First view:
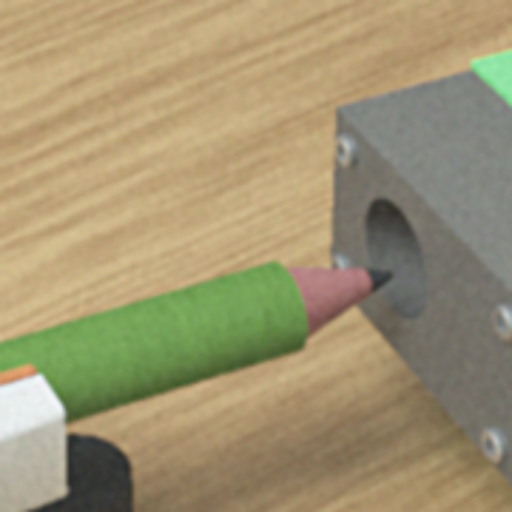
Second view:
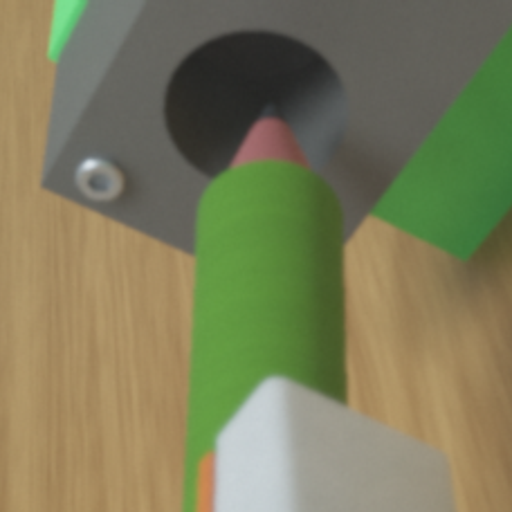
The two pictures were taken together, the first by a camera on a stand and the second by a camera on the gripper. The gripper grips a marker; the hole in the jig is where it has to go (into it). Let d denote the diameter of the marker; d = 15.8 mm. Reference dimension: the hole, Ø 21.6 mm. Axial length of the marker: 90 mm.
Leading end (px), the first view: (391, 274)
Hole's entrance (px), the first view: (395, 259)
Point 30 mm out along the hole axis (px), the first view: (236, 307)
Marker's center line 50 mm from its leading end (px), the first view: (120, 356)
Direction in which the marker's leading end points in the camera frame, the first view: [0.90, -0.27, 0.35]
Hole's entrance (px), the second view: (256, 113)
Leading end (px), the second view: (271, 110)
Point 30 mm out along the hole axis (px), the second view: (252, 283)
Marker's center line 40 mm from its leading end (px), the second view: (268, 347)
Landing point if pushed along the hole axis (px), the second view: (272, 97)
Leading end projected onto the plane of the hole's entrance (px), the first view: (403, 270)
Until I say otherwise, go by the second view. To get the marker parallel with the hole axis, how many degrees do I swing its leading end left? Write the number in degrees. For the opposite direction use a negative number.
0
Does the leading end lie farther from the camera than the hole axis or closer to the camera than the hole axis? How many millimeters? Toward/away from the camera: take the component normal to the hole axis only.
Closer, 2.1 mm
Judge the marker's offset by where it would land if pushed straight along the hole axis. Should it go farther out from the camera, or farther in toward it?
Farther out from the camera, 2.1 mm.
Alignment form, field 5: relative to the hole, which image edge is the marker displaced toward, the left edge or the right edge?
Right edge
